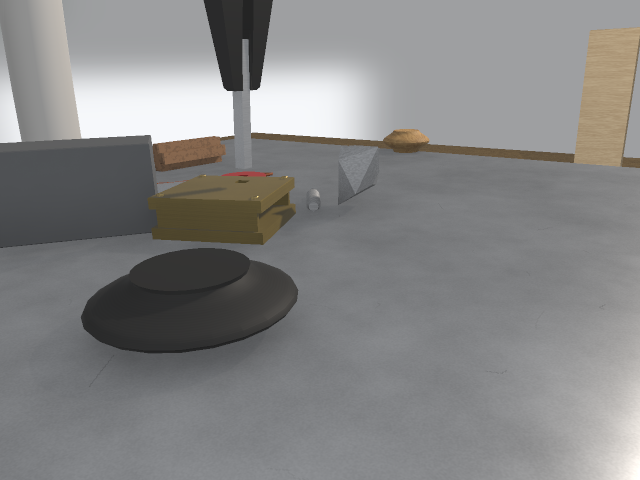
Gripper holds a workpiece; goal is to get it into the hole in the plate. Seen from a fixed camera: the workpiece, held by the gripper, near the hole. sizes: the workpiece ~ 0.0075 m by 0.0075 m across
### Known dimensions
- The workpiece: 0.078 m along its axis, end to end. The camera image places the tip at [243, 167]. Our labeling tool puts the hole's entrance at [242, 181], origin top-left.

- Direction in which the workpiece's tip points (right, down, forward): [-0.01, 0.95, 0.32]
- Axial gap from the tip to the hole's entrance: 12 mm
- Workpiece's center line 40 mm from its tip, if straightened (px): [239, 103]
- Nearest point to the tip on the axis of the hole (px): [240, 164]
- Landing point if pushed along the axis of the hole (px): [245, 185]

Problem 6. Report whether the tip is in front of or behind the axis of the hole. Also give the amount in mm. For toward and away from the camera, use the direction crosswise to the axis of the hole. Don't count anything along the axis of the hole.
Can't tell exactly from this view: somewhere between 19 mm in front and 4 mm in front. A closer look or another angle would help.

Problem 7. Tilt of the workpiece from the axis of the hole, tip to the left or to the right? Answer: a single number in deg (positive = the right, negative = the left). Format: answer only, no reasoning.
-2

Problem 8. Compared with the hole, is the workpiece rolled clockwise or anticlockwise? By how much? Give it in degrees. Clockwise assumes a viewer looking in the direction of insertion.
Unclear from this view: somewhere between 41° clockwise and 1° clockwise. A closer look or another angle would help.
